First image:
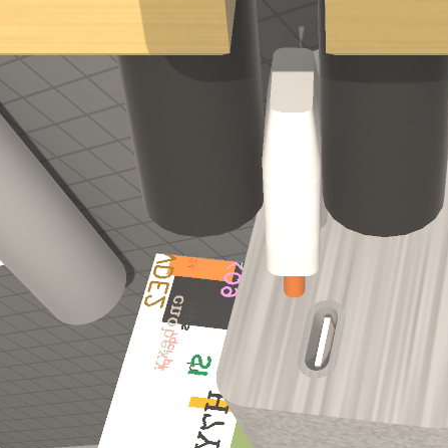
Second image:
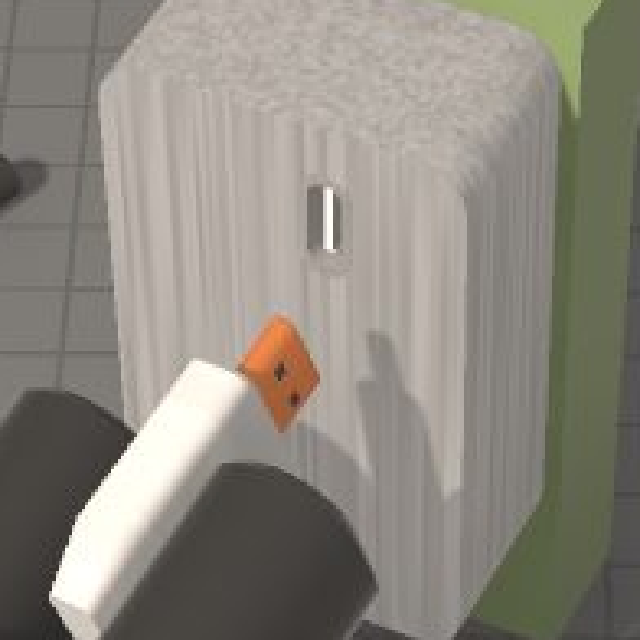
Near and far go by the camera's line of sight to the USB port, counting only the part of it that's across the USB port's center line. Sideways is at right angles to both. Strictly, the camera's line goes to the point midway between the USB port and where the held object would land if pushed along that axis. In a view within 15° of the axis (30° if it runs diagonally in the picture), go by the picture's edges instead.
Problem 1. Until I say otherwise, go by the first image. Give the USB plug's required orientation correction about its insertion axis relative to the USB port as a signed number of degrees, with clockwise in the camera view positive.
11.2°
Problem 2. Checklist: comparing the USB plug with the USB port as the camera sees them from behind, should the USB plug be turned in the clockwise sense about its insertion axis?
Yes
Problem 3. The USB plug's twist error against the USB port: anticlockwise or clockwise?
The twist error is anticlockwise.
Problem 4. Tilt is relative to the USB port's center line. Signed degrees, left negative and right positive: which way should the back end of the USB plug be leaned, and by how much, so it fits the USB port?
-13.3°
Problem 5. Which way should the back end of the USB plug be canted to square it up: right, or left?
It should be canted left.
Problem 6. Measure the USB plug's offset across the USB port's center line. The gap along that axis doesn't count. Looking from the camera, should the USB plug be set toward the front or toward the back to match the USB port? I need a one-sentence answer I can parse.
It should be set toward the front.
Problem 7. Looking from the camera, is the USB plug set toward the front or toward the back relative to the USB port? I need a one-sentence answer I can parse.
It is set toward the back.
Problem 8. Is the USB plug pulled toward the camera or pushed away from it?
pushed
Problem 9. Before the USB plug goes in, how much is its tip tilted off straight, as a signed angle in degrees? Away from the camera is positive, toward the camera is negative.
-8.6°
